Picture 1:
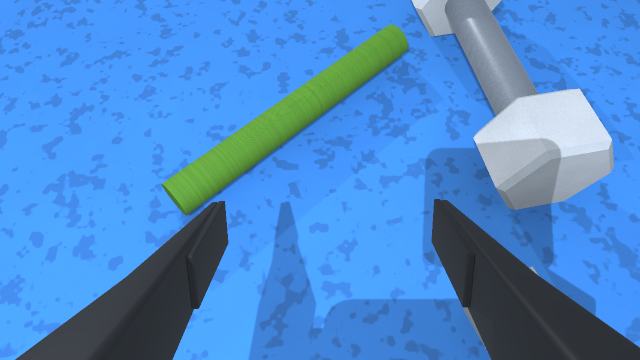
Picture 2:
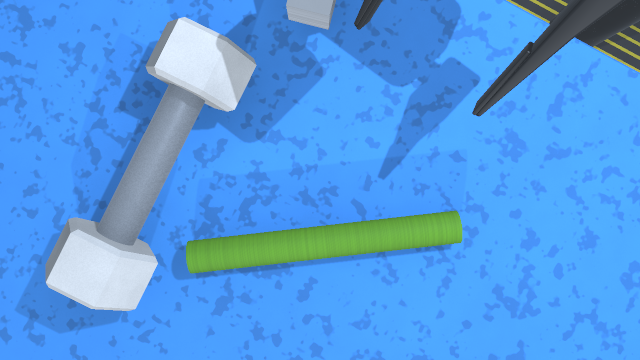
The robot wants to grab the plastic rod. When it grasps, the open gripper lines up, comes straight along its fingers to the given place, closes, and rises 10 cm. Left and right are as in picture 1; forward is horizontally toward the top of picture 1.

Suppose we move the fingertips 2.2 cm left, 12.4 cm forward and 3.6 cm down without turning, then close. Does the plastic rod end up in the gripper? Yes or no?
No

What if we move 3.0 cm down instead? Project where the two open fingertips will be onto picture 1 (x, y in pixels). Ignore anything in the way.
[241, 255] and [418, 254]

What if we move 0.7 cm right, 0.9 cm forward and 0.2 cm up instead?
[246, 196] and [449, 194]

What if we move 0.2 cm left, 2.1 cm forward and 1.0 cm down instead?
[231, 186] and [415, 184]

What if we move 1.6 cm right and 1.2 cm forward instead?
[275, 192] and [473, 190]

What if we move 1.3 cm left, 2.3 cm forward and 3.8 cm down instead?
[220, 214] and [382, 213]

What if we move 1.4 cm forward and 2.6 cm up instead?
[216, 146] and [441, 143]

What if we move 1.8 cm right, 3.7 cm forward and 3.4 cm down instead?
[289, 182] and [448, 180]

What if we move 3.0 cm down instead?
[241, 255] and [418, 254]
